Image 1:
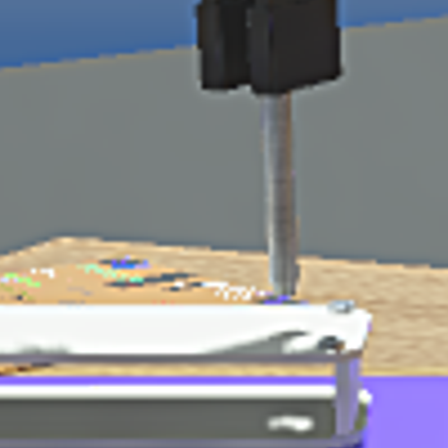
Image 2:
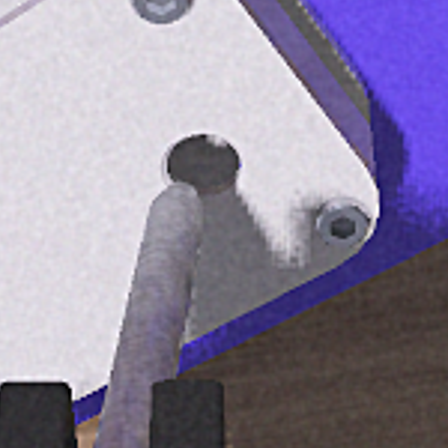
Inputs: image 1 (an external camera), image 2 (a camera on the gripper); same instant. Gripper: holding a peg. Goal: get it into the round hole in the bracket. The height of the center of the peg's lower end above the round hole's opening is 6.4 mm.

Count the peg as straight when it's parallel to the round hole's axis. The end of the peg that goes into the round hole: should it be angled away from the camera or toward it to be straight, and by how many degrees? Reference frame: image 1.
Away from the camera, 7.1°
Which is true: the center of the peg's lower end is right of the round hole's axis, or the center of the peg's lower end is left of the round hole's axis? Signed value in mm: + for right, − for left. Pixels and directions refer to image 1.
-1
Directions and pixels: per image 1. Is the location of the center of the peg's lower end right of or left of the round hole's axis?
Left
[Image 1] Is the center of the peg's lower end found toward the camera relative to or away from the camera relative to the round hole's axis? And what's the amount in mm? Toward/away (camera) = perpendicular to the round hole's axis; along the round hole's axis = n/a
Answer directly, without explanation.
Away, 3 mm
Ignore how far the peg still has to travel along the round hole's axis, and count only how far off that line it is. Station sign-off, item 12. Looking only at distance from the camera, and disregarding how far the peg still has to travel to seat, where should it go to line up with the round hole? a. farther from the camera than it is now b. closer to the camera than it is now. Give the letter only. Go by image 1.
b
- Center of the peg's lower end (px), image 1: [285, 297]
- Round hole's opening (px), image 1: [290, 332]
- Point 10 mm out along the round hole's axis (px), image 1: [289, 280]
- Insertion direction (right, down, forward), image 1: [-0.01, 0.97, 0.26]
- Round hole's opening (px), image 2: [203, 169]
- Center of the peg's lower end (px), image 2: [180, 196]
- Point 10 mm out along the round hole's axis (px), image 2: [203, 229]
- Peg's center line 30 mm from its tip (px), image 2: [141, 383]
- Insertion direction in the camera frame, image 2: [-0.01, -0.73, 0.68]
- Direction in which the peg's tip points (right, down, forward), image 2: [0.09, -0.67, 0.73]
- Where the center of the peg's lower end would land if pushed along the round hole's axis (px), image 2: [182, 158]
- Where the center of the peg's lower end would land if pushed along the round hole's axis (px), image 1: [286, 330]
